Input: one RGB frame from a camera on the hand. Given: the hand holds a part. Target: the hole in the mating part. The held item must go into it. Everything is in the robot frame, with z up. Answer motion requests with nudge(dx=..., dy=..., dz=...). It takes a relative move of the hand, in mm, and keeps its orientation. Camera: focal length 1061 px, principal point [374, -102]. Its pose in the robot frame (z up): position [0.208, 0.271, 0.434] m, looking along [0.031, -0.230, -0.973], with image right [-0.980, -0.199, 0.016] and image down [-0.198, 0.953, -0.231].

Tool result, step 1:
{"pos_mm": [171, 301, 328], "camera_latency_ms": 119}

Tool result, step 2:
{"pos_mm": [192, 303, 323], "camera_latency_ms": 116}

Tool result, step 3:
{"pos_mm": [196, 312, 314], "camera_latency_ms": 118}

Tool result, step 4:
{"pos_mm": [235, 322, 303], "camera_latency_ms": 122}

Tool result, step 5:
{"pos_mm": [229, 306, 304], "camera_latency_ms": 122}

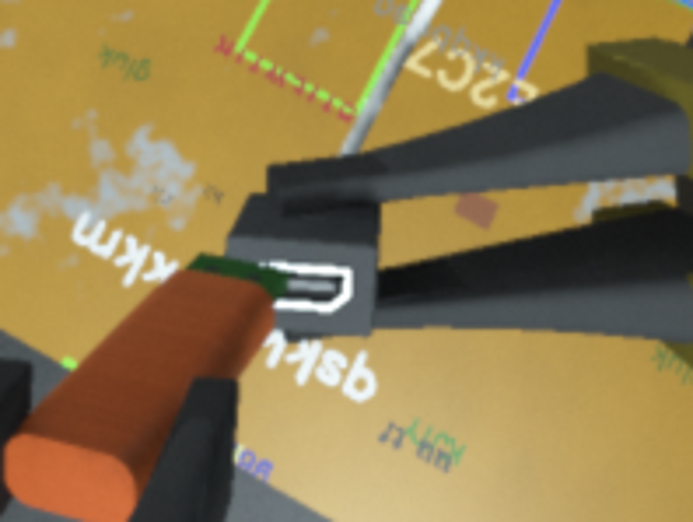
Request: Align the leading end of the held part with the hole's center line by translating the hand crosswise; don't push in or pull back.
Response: nudge(dx=-8, dy=5, dz=-1)
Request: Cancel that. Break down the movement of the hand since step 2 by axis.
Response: [37, 3, -19]
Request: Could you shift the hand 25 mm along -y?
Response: nudge(dx=0, dy=-25, dz=0)
